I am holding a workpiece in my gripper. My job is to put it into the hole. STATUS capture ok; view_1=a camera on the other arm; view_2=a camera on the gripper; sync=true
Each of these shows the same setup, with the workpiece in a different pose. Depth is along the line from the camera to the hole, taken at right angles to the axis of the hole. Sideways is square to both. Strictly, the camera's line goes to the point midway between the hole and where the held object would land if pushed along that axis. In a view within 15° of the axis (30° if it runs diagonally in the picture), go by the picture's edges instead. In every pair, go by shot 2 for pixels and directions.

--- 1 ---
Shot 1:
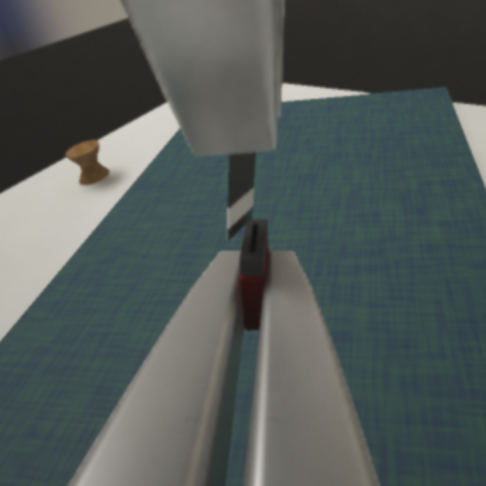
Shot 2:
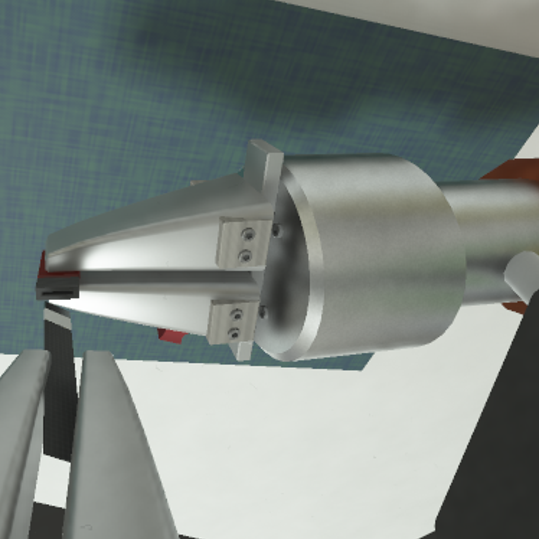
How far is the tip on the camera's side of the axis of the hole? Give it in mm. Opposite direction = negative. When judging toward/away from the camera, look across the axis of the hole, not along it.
-3.3
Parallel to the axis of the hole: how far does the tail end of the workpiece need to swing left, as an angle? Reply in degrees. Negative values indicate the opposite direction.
5
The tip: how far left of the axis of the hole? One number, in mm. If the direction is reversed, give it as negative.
-0.4
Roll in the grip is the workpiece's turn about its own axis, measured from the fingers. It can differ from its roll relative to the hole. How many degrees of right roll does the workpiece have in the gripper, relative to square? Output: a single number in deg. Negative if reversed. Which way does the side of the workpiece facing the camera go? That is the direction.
30
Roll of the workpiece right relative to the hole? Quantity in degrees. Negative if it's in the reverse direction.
31
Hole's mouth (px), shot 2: [57, 293]

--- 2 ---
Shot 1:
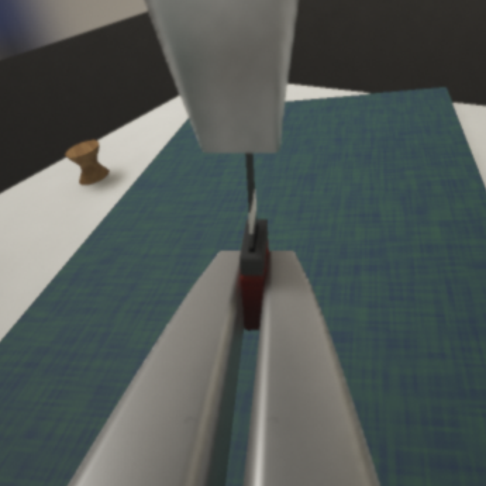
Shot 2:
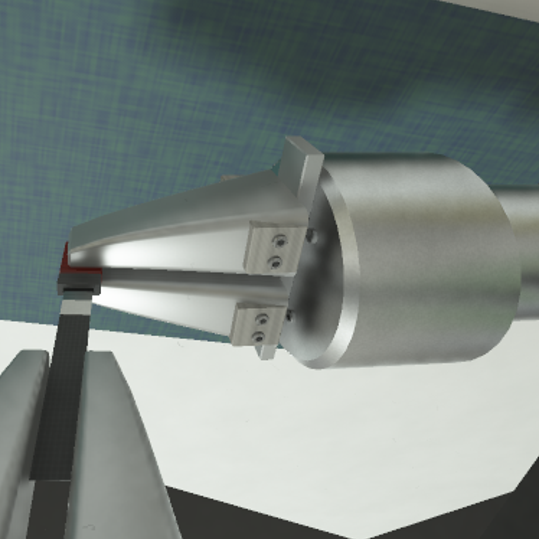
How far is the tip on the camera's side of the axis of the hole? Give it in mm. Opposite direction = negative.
0.0
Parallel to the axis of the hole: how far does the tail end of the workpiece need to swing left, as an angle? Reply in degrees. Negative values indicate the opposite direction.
0
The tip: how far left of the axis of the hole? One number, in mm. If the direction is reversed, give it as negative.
0.0
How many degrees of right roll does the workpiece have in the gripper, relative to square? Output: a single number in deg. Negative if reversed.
0
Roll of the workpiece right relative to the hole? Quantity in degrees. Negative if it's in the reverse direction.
0
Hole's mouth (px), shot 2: [78, 290]

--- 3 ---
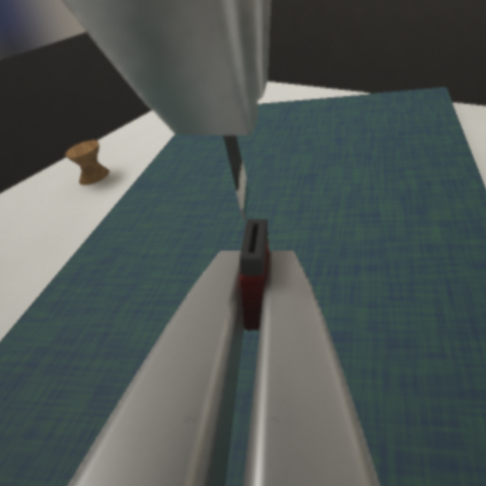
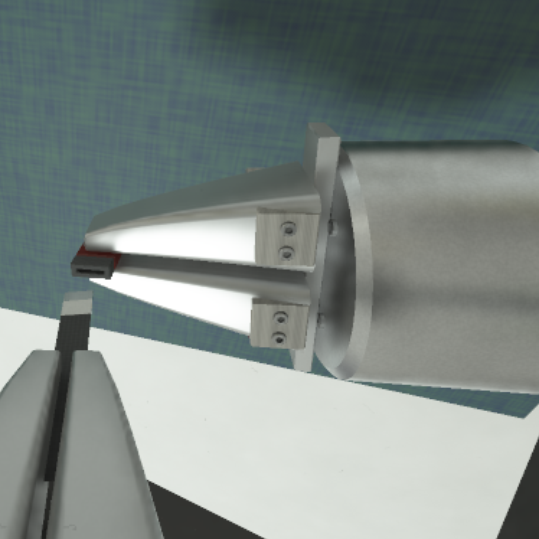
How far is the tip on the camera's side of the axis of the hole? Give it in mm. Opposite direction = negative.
-1.8
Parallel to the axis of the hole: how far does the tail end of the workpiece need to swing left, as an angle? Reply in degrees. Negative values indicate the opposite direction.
14
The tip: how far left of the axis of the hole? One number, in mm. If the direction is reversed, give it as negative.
0.0
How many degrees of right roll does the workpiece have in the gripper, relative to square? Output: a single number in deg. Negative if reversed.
-7
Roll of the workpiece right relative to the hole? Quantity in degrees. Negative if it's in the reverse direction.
-1
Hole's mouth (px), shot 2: [90, 271]

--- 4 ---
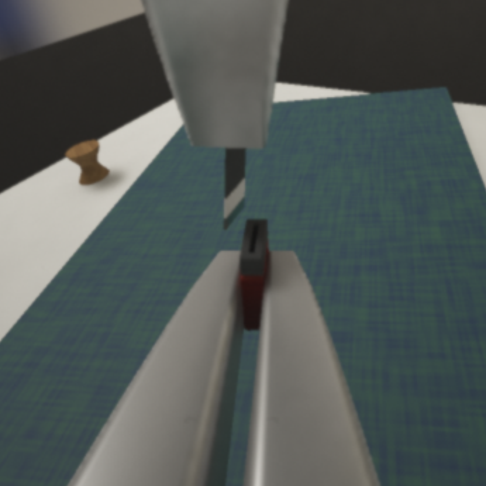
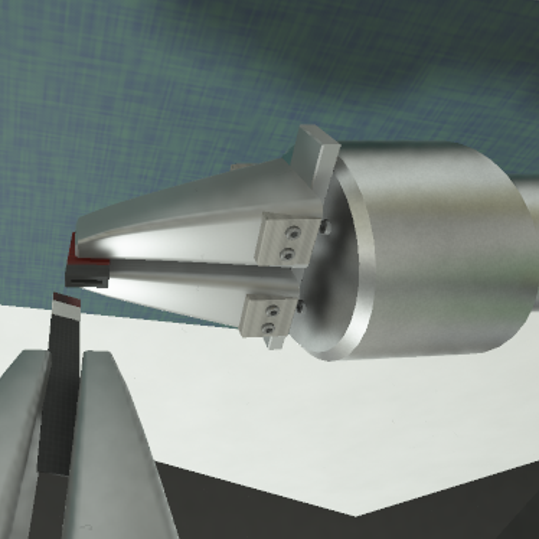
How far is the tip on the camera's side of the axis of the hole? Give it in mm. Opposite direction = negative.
-6.5
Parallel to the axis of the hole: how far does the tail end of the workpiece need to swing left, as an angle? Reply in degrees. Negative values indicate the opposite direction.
4
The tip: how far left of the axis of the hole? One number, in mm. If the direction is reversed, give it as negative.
5.5
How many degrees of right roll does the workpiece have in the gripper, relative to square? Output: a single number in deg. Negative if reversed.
22
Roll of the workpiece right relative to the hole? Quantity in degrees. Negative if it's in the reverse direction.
22
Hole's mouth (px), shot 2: [86, 281]

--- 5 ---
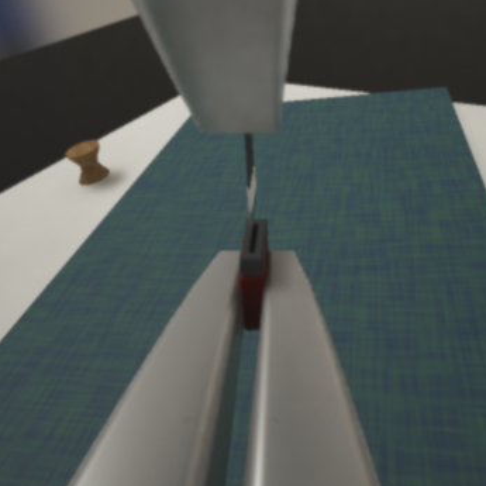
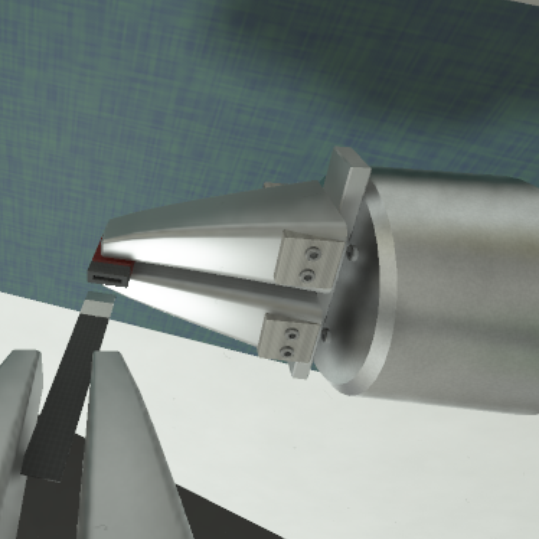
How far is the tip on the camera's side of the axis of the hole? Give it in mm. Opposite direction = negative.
0.1
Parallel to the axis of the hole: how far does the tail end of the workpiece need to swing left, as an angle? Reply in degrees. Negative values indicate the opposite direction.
0
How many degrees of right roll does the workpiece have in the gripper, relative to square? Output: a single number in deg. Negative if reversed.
0
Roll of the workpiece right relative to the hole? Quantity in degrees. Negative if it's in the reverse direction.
0
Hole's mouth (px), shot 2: [107, 279]
